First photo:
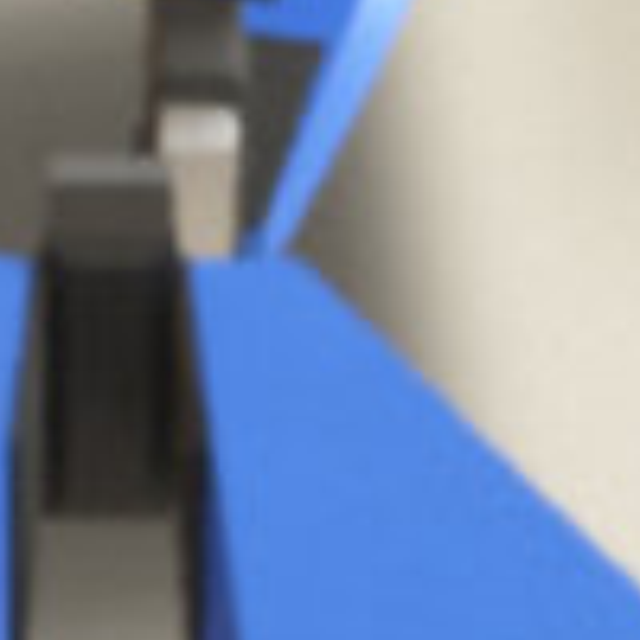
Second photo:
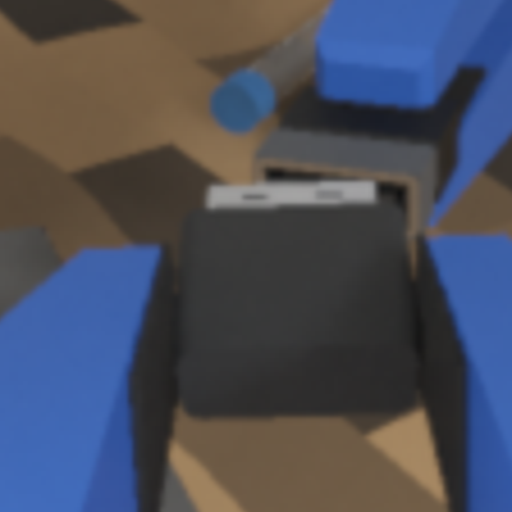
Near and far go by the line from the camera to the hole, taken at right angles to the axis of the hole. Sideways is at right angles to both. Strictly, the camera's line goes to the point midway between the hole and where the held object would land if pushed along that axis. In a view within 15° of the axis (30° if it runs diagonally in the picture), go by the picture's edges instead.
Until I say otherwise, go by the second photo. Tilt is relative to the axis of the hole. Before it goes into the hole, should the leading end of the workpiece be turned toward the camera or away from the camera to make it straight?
toward

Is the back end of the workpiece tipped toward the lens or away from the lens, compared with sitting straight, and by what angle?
Toward the lens, 10°

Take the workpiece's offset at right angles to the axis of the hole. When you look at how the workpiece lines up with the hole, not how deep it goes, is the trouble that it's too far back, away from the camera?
No

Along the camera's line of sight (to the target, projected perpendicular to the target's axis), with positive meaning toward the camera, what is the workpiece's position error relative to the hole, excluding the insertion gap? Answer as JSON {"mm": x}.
{"mm": 6.2}

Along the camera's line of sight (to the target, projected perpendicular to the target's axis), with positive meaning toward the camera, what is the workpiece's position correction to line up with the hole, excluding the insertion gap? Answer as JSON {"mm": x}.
{"mm": -6.2}

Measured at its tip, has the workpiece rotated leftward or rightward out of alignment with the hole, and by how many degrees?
Leftward, 17°

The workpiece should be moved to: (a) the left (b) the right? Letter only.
b

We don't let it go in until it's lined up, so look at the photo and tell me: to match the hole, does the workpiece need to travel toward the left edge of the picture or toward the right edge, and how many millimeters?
Toward the right edge, 3.9 mm

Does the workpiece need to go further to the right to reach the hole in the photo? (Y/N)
Y
